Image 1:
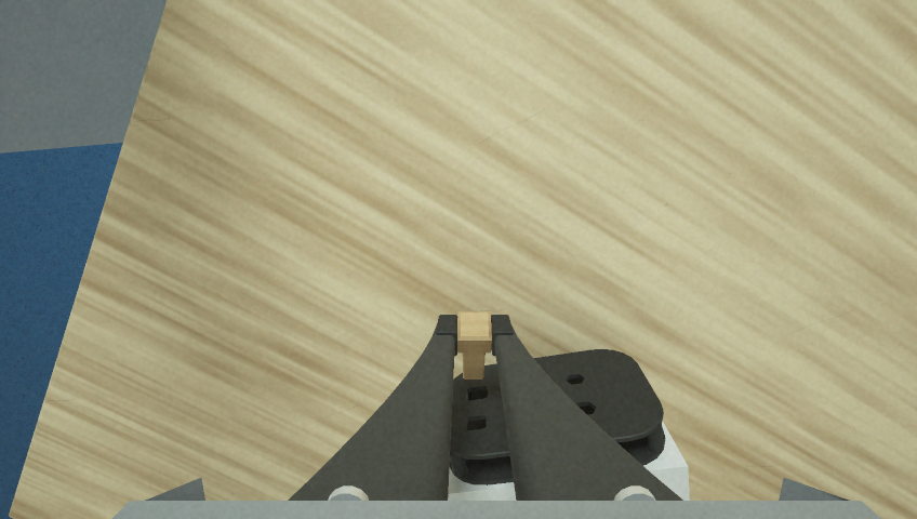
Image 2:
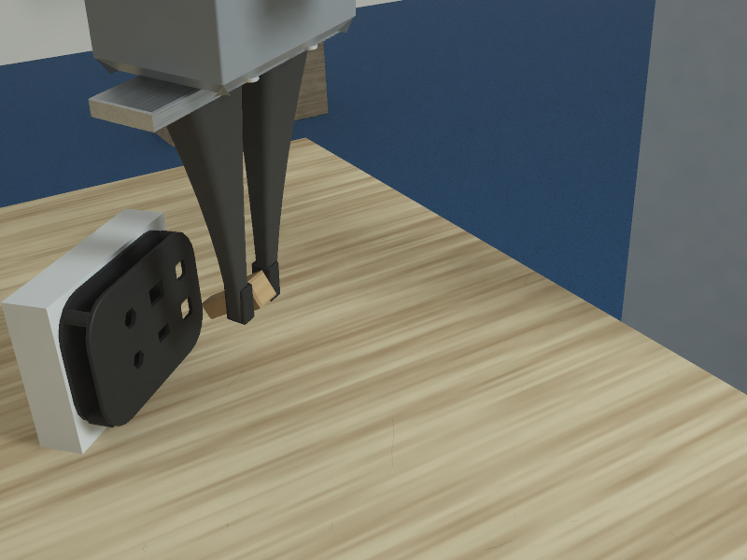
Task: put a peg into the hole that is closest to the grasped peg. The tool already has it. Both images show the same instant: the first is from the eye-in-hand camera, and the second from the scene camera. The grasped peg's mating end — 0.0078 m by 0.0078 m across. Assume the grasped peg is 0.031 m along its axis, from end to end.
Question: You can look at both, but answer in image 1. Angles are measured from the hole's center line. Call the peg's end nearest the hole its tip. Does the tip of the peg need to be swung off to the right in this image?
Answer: Yes.
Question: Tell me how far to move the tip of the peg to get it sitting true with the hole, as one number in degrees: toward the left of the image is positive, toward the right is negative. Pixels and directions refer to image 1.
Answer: -7°
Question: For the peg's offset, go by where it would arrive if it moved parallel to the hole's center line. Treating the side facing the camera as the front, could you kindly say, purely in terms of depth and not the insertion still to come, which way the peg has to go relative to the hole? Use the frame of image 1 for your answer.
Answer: Toward the back
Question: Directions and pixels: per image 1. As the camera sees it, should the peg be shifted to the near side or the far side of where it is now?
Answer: the far side
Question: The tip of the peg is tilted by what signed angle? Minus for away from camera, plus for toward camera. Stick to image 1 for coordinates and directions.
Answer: -31°
